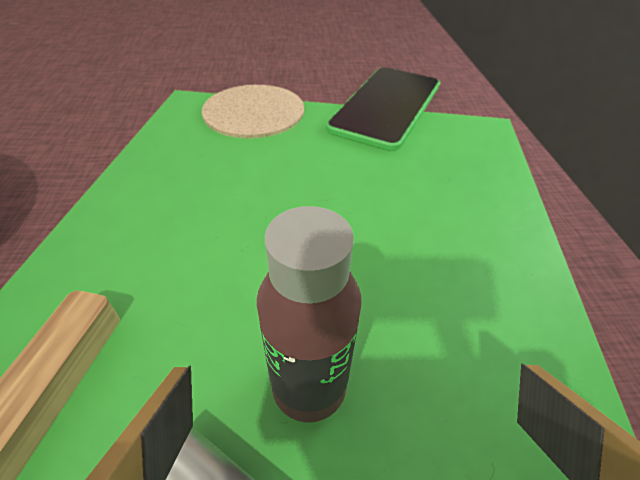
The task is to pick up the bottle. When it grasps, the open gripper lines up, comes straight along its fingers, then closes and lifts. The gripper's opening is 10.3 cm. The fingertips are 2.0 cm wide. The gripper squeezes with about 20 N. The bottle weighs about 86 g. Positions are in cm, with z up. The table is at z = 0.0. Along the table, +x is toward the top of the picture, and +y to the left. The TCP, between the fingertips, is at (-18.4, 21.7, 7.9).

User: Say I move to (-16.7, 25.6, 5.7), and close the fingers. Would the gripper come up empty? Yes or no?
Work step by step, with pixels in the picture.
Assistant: Open fingertips: (111, 373) and (380, 371)
Their height above the table: 5.7 cm
Way in: clear.
The fingers overlap it by 0.9 cm from their tips.
They only catch its edge, so the first finger pushes it aside.
Answer: Yes
